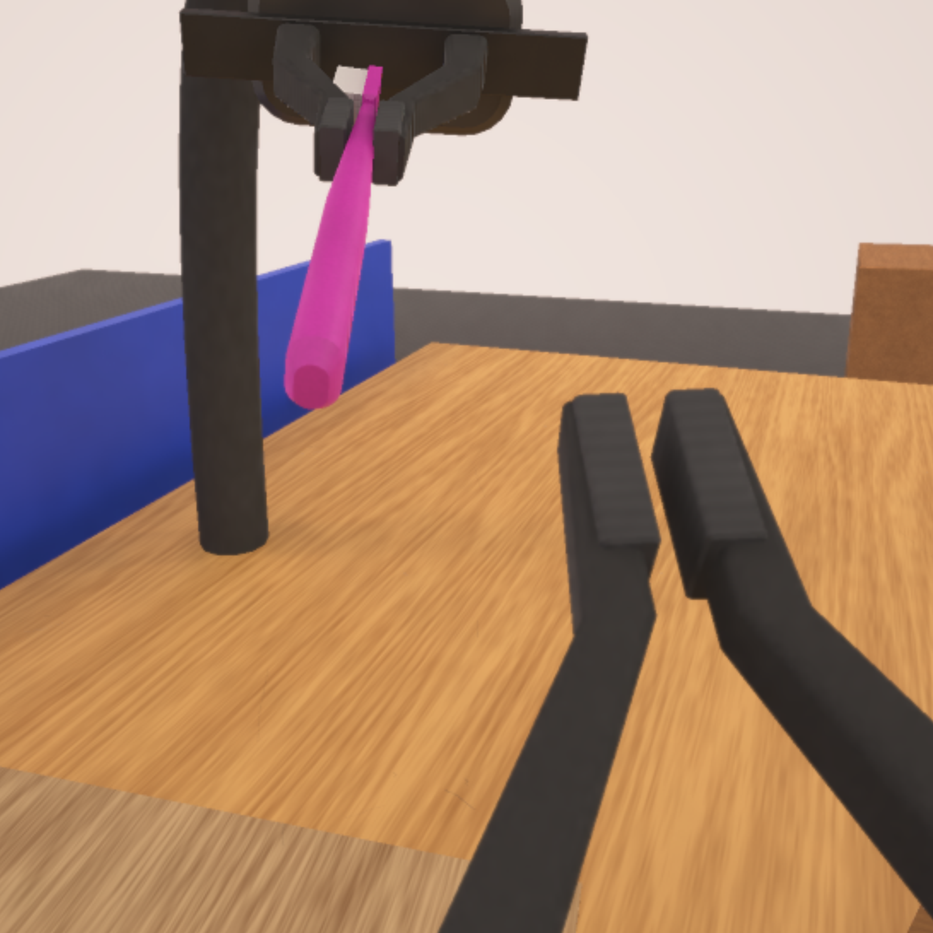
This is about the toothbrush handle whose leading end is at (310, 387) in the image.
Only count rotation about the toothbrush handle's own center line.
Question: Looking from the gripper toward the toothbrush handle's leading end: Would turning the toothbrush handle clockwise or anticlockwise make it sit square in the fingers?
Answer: clockwise

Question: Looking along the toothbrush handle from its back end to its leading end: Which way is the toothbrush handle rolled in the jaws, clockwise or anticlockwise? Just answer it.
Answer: anticlockwise

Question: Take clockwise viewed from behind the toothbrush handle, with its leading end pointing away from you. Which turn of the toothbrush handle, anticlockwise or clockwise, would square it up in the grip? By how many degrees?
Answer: 4° clockwise

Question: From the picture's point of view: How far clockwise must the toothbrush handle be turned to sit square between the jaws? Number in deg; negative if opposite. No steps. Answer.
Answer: -4
